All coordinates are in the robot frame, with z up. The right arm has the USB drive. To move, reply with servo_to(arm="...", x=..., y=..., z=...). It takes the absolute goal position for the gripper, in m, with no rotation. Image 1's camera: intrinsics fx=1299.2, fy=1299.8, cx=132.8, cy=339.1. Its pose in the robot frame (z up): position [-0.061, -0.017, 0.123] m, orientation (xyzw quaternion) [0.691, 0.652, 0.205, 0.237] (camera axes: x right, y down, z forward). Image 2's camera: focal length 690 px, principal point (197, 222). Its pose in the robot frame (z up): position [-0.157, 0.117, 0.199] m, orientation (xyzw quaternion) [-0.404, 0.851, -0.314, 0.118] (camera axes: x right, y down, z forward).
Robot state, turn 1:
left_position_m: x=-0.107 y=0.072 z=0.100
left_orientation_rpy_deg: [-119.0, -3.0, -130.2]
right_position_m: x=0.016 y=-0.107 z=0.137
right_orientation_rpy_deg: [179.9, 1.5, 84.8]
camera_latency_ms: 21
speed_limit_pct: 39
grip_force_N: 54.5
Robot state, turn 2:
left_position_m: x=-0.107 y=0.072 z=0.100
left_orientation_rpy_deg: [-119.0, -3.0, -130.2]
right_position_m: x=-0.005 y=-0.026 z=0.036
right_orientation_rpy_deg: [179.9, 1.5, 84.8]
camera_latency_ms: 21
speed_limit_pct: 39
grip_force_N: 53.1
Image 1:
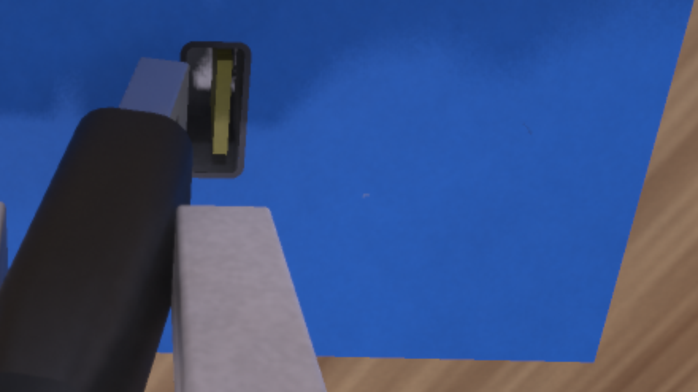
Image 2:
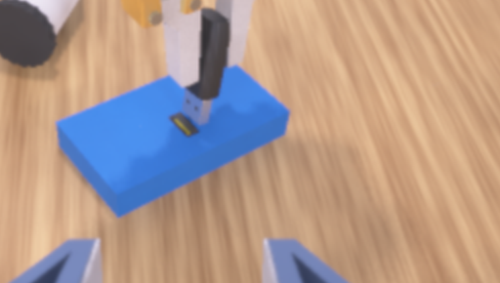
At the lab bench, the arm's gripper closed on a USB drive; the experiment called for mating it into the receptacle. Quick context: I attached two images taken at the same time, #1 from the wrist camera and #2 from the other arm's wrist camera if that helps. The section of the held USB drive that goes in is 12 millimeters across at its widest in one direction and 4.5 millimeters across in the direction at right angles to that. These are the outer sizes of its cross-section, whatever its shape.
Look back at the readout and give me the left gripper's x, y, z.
x=-0.107 y=0.072 z=0.100
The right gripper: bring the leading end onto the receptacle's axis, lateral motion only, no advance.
servo_to(arm="right", x=-0.004, y=-0.021, z=0.036)
